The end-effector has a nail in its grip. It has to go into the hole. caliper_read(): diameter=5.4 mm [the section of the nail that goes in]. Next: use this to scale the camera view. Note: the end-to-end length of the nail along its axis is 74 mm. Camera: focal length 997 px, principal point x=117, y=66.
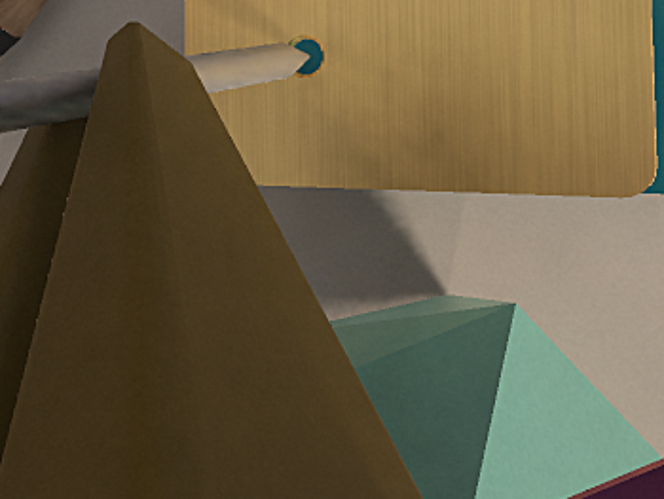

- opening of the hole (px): x=304, y=56
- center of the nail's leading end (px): x=307, y=56
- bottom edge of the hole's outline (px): x=302, y=74
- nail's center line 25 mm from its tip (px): x=220, y=70
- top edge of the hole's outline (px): x=306, y=38
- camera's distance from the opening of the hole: 16.0 cm
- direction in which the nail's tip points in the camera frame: [0.62, -0.09, 0.78]
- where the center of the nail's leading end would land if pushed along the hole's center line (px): x=310, y=56
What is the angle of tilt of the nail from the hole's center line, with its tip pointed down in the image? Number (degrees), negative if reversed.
-7
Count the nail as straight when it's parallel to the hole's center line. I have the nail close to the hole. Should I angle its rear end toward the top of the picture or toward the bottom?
Top
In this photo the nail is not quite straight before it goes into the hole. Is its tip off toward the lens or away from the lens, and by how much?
Toward the lens, 5°
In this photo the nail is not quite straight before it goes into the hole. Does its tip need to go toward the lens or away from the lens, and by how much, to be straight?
Away from the lens, 5°
